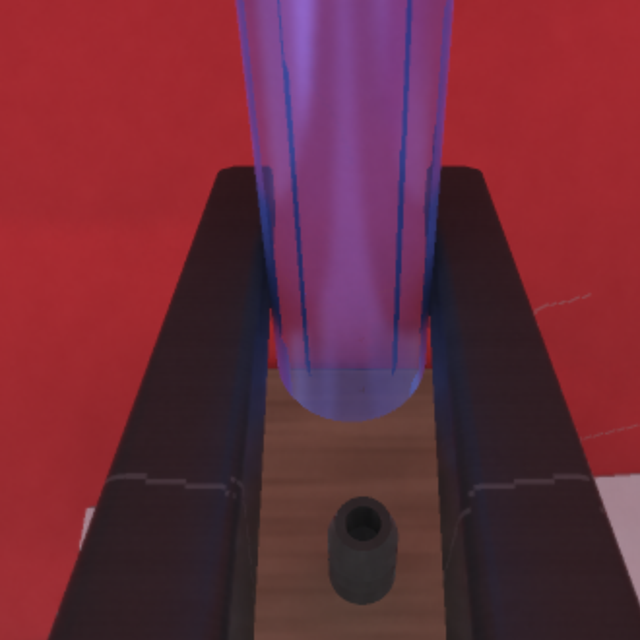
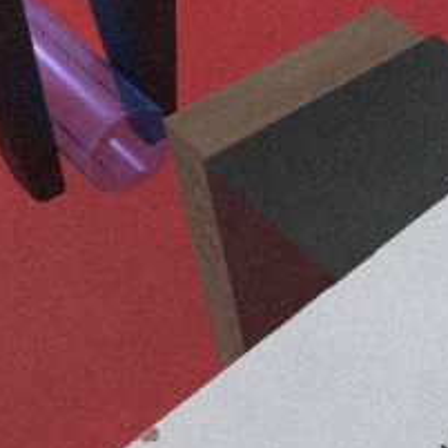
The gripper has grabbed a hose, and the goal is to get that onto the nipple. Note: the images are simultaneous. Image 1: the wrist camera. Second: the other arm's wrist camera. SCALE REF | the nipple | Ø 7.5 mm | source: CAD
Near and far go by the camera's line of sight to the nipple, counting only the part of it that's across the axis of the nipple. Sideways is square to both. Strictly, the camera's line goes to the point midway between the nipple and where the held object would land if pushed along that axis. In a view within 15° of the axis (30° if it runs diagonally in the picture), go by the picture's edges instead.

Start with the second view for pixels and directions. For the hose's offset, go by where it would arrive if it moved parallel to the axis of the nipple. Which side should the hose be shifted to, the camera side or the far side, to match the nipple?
The camera side, 1.8 mm.
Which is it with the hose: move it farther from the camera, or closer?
Move it closer to the camera, 1.8 mm.
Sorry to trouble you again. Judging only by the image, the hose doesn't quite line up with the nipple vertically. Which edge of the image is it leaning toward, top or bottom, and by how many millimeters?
Bottom, 2.1 mm
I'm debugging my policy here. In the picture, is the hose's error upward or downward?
Downward
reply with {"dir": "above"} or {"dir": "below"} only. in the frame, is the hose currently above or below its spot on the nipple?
{"dir": "below"}
